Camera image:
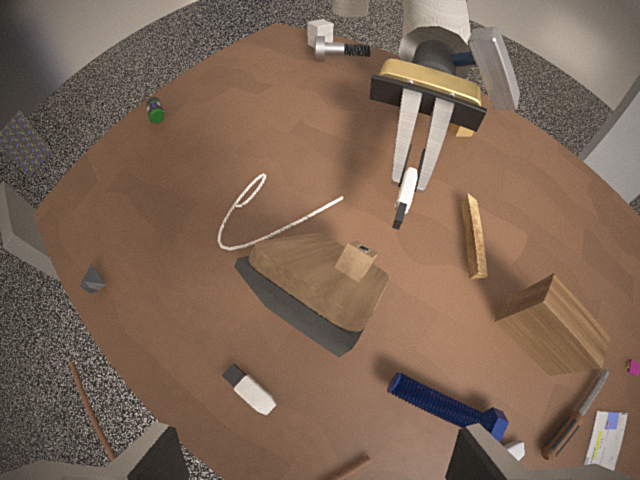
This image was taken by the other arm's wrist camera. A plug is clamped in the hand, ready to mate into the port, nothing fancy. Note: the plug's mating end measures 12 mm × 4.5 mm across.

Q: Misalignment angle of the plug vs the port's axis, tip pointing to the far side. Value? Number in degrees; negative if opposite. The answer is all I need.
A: -31
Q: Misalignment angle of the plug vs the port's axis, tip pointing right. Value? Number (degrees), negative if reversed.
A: 11
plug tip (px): [397, 224]
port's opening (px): [364, 248]
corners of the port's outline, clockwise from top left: [358, 247], [362, 245], [369, 249], [365, 251]
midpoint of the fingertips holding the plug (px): [407, 187]
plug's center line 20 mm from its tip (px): [404, 196]
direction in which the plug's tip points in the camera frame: [-0.36, 0.88, -0.32]
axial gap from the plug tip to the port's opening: 19.8 mm
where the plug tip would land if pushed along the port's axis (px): [380, 254]
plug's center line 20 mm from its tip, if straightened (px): [414, 194]
